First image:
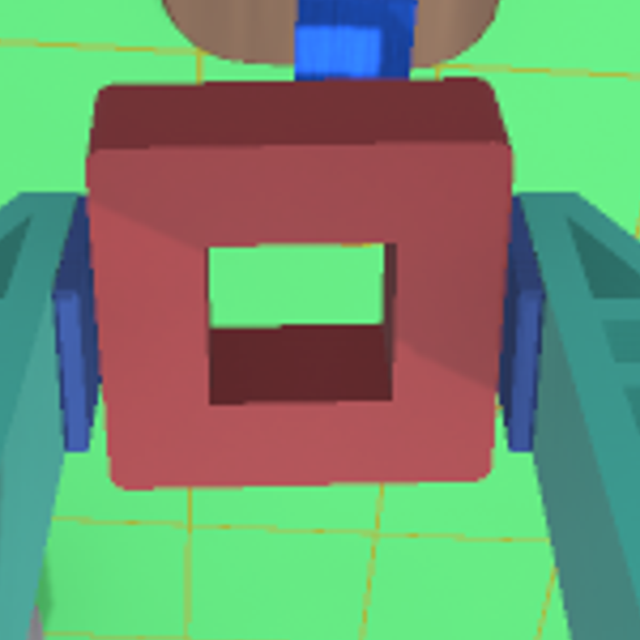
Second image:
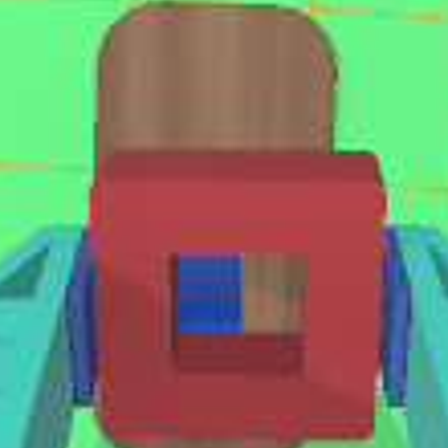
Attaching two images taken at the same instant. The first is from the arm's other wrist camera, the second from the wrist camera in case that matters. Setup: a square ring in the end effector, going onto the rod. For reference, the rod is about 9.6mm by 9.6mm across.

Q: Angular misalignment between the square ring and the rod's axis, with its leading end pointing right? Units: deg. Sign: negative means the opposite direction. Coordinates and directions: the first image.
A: -2.7
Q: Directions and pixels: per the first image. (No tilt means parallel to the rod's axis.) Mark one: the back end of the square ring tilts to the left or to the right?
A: right
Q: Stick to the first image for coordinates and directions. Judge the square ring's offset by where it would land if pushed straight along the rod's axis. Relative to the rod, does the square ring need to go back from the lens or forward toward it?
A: Forward toward the lens, 11.3 mm.
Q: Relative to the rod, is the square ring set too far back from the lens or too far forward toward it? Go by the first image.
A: Too far back from the lens, 11.3 mm.
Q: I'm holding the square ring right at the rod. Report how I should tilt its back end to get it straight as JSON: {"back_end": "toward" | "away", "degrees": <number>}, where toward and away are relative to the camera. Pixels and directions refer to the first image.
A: {"back_end": "away", "degrees": 9.4}
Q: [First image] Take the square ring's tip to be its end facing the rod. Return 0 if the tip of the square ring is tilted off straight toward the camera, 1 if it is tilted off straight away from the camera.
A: 1
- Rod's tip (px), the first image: (354, 50)
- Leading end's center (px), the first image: (296, 251)
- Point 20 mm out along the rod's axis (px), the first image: (358, 201)
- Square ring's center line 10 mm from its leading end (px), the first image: (300, 318)
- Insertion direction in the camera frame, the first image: [0.01, -0.67, 0.75]
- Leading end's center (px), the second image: (240, 275)
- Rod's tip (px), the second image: (203, 338)
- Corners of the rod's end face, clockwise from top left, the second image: (166, 300), (242, 303), (238, 375), (164, 372)
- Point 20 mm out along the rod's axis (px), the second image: (199, 390)
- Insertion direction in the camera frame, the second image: [-0.01, -0.26, 0.97]
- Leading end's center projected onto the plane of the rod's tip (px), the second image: (239, 251)
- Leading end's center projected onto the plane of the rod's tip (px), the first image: (297, 160)
